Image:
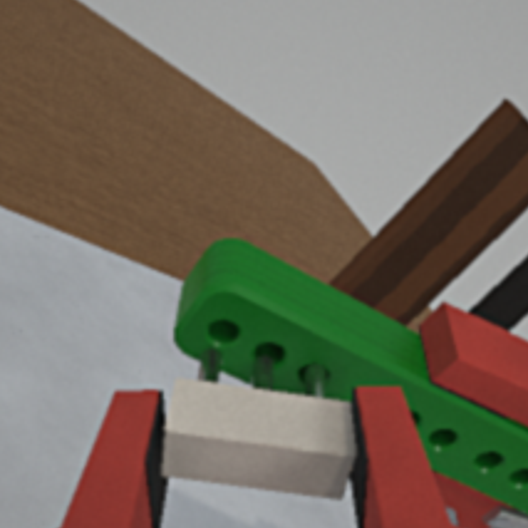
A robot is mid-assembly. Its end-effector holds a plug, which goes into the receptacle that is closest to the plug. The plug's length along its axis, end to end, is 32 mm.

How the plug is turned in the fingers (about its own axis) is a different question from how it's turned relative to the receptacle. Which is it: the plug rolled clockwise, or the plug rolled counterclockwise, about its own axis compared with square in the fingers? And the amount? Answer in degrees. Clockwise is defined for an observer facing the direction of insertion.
9° clockwise

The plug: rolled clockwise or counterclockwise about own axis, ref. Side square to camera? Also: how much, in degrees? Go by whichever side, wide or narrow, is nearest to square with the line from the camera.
5° clockwise

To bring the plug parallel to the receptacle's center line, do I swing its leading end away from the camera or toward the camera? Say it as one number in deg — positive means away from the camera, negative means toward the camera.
-5

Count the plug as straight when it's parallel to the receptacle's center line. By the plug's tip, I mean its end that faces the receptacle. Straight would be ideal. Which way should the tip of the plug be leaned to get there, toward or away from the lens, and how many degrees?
Toward the lens, 5°

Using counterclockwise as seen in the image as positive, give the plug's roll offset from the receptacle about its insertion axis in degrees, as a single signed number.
23

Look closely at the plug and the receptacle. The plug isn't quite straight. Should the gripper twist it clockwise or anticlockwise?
clockwise

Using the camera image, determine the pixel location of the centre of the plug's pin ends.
[263, 364]

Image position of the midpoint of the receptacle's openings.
[269, 355]

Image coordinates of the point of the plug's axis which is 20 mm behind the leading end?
[259, 423]

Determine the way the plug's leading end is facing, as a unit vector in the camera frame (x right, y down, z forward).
[0.04, -0.63, 0.77]

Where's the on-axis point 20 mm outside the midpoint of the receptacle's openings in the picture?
[266, 421]

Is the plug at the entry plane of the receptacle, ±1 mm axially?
yes

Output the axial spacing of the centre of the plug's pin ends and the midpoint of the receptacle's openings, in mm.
0.8

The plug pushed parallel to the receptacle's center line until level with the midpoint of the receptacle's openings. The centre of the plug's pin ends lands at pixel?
[263, 362]
